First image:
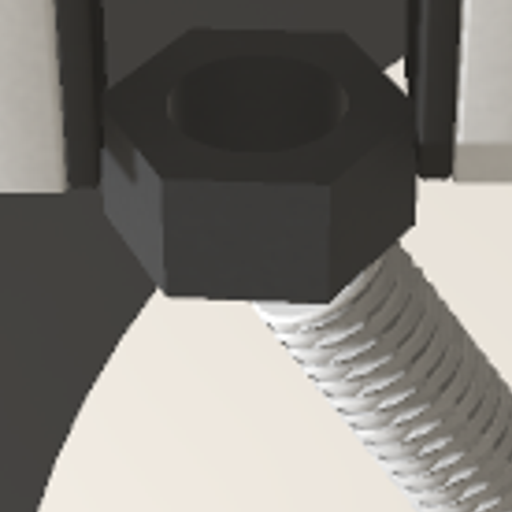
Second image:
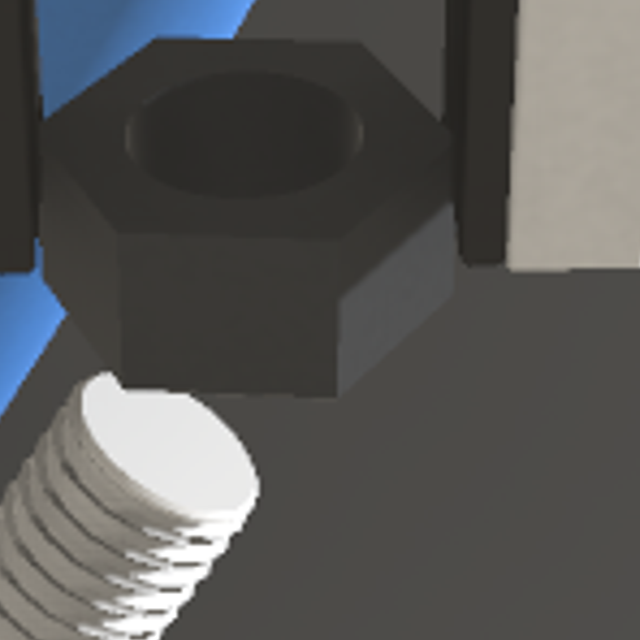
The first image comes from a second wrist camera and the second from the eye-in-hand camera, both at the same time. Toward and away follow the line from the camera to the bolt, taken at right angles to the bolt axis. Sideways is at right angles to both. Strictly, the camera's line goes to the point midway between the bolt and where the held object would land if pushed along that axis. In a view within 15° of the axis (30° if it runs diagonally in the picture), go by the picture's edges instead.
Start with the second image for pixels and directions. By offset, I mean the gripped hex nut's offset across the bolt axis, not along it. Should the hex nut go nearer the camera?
Yes

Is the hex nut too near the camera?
No

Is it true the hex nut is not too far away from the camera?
No

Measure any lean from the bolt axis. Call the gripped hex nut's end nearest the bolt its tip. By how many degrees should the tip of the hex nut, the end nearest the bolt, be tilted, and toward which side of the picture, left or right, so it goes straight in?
28° to the left

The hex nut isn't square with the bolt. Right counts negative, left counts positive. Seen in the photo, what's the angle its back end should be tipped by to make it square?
-28°

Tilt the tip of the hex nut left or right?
Left

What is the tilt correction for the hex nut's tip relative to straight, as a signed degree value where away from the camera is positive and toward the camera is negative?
-14°

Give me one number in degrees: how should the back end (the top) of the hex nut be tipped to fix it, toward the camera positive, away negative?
-14°

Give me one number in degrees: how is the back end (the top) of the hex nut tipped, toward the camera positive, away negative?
+14°
